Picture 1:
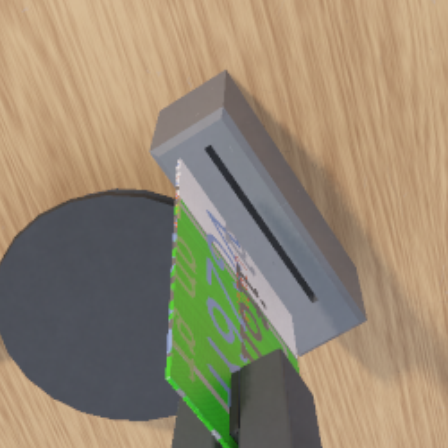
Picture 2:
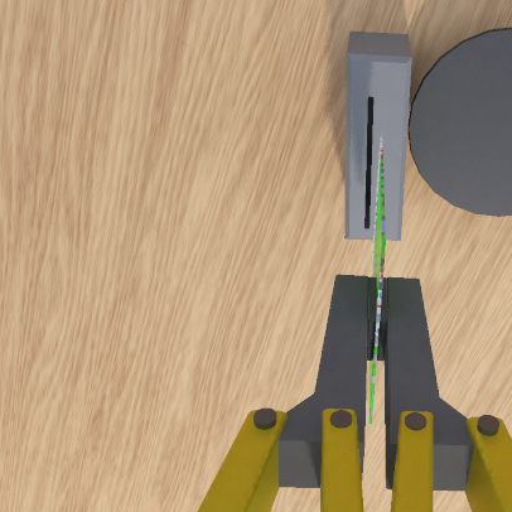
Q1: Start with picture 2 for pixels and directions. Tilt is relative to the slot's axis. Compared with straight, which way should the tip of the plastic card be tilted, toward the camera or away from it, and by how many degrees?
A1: Toward the camera, 4°

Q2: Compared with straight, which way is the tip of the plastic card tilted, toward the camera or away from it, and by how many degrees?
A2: Away from the camera, 4°

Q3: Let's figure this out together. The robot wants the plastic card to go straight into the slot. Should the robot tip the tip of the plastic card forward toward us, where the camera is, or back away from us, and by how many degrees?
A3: Forward toward us, 4 degrees.

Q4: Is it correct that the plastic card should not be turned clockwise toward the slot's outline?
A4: Yes

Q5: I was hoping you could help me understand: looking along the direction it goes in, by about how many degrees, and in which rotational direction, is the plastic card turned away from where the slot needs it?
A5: 2° clockwise

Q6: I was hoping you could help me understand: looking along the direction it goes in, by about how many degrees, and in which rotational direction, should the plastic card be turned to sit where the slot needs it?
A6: 2° counterclockwise

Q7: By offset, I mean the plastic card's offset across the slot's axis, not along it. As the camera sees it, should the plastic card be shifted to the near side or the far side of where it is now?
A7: the near side

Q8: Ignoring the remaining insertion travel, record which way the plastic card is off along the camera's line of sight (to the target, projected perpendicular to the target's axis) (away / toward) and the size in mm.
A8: Away, 7.7 mm

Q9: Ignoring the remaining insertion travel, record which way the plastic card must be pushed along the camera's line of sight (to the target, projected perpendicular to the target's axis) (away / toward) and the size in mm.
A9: Toward, 7.7 mm

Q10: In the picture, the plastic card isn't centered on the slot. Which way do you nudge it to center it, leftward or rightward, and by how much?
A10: Leftward, 3.2 mm

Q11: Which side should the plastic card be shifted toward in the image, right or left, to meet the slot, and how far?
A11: Left, 3.2 mm
